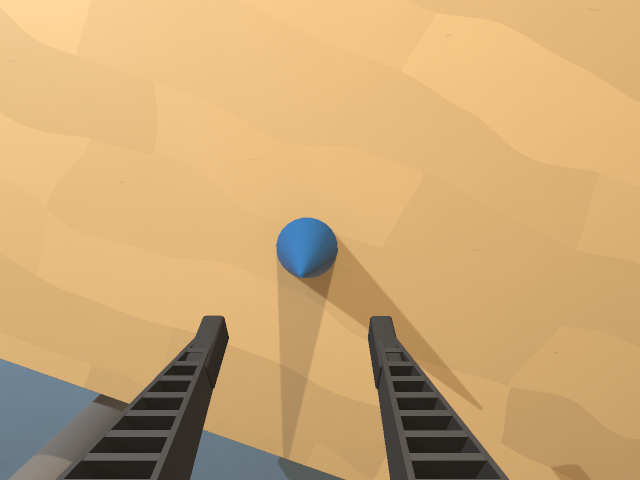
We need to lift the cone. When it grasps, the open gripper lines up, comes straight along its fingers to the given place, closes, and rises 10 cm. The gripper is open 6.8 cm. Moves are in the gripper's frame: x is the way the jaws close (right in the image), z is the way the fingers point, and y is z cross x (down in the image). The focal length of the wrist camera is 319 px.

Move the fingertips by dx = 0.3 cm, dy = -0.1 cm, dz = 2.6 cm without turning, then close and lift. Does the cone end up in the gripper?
No.

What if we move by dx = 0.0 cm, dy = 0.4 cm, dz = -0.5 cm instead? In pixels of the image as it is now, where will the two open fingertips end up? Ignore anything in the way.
(226, 340) and (369, 340)

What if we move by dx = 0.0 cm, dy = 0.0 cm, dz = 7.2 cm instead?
(253, 243) and (354, 243)

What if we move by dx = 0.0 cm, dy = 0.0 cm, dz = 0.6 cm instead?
(230, 318) and (367, 318)

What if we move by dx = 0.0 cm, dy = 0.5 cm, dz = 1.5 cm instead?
(235, 312) and (364, 312)

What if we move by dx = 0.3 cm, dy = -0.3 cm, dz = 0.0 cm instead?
(231, 322) and (374, 322)

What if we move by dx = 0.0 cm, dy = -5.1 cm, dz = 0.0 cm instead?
(206, 239) and (380, 239)

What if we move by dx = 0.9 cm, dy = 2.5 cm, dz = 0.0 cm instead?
(251, 360) and (381, 360)
